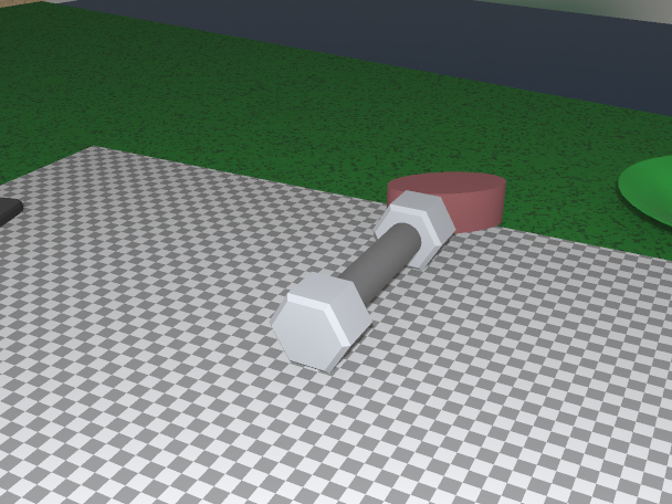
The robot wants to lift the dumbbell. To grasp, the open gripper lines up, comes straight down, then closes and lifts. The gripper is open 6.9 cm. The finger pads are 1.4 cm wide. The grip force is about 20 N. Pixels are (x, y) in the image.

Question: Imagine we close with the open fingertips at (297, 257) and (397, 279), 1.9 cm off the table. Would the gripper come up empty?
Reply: No
